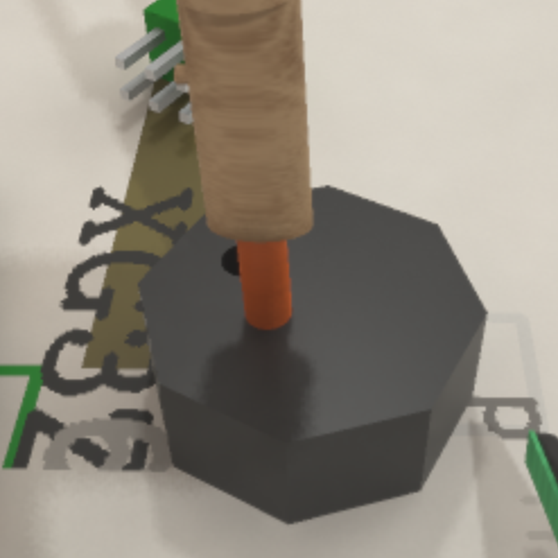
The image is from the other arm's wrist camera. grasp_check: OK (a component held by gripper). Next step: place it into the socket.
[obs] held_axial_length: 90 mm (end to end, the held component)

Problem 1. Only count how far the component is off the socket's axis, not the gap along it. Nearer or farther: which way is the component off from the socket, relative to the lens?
Nearer
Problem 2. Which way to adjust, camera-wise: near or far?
Far.
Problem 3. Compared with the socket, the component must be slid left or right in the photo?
Left
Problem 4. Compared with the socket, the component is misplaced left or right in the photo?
Right
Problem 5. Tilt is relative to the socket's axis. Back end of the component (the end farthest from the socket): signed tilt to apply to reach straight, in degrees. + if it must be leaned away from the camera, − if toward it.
-5°
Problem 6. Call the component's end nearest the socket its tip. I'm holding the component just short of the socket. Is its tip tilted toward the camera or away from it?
Toward the camera.
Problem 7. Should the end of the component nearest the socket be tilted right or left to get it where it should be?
left
